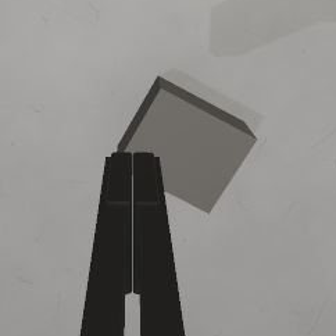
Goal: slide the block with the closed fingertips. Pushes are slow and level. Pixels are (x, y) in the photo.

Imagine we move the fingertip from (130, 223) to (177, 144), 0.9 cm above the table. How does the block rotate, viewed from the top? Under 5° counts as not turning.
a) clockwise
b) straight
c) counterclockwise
b
